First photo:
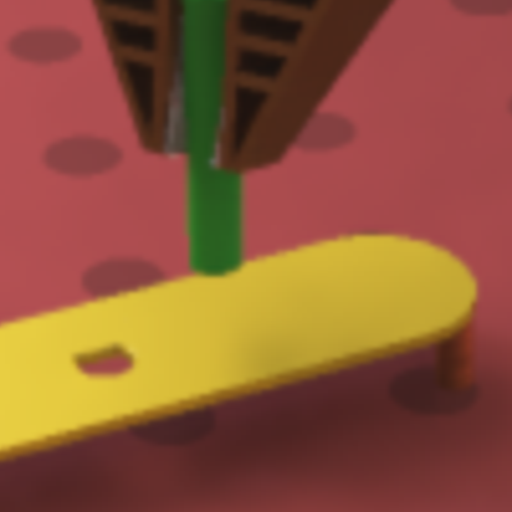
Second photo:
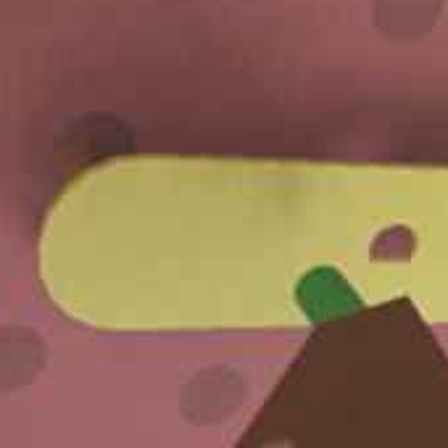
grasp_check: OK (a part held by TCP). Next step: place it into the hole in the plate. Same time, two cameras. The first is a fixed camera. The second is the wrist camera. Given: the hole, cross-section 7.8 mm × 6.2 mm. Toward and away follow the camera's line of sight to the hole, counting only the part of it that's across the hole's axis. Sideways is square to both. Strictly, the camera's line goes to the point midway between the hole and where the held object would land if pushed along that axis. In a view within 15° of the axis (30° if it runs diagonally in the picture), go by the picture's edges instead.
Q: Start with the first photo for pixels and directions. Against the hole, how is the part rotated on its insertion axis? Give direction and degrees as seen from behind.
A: Anticlockwise 38°
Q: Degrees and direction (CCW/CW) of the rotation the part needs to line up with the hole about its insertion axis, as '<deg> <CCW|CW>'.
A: 38 CW
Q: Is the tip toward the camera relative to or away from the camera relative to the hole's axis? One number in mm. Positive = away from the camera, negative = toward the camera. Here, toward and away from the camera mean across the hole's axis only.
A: 7.6
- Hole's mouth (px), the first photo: [104, 359]
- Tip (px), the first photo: [214, 263]
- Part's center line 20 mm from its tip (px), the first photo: [211, 130]
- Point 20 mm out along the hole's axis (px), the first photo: [100, 228]
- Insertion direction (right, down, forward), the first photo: [0.06, 0.90, 0.44]
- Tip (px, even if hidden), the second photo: [318, 287]
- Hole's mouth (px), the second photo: [393, 248]
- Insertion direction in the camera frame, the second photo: [-0.34, -0.43, 0.84]
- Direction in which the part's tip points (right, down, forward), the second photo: [-0.34, -0.43, 0.84]
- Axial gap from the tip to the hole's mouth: 9.7 mm
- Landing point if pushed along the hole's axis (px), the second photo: [292, 252]
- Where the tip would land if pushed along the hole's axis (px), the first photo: [215, 325]
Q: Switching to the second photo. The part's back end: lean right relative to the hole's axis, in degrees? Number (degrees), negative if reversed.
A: 0
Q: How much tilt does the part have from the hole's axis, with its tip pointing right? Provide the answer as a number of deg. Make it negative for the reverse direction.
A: 0
